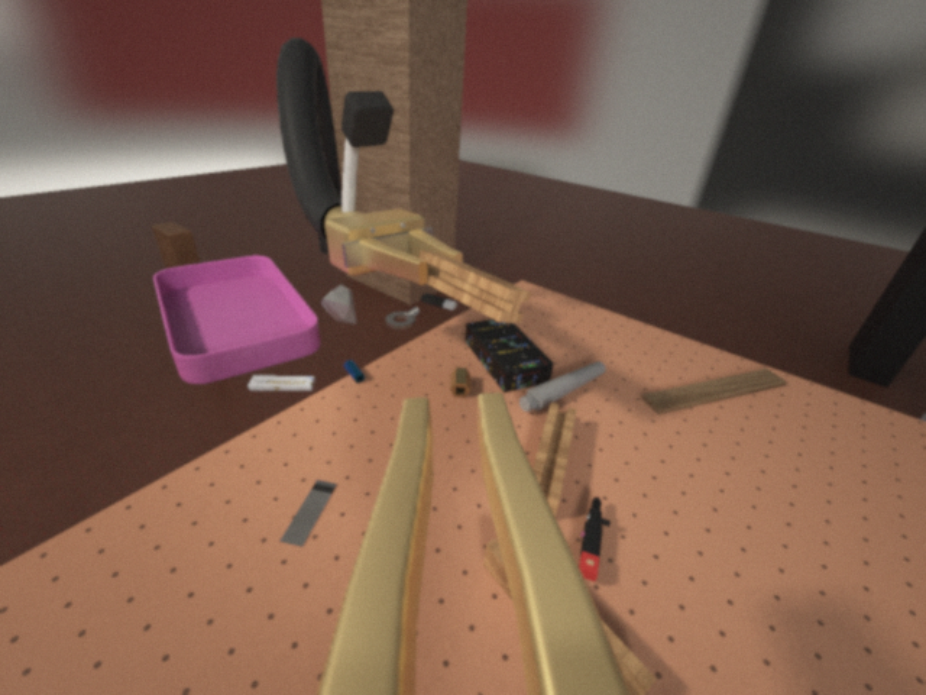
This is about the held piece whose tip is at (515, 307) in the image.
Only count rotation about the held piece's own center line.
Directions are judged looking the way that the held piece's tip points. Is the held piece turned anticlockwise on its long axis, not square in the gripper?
Yes
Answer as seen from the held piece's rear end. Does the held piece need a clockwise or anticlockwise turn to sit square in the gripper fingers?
Clockwise
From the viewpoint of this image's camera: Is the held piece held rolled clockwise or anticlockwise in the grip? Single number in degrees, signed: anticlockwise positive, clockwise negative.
-19
